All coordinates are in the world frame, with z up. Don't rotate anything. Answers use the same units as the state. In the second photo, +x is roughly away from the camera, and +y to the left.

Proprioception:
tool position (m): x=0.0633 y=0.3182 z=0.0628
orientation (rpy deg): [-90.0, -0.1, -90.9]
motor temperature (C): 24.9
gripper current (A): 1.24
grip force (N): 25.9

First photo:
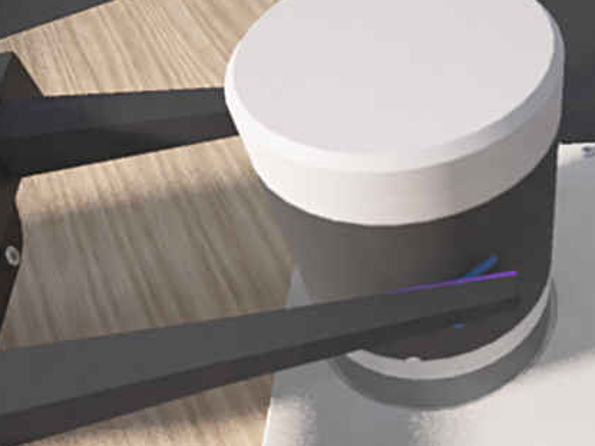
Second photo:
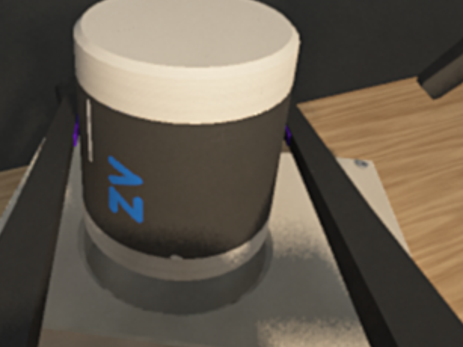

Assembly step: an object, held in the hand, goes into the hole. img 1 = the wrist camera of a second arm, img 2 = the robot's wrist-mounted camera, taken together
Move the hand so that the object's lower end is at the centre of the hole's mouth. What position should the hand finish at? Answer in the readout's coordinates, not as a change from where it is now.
x=0.0632 y=0.3182 z=0.0534

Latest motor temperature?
24.9 C
